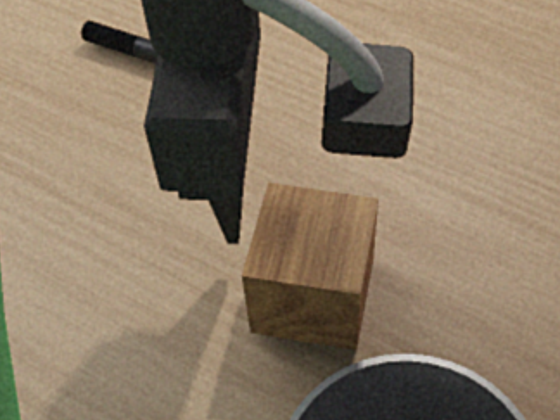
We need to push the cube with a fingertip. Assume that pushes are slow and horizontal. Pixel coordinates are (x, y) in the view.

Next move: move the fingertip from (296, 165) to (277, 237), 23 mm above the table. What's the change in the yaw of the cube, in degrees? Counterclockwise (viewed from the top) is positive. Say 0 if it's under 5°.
16
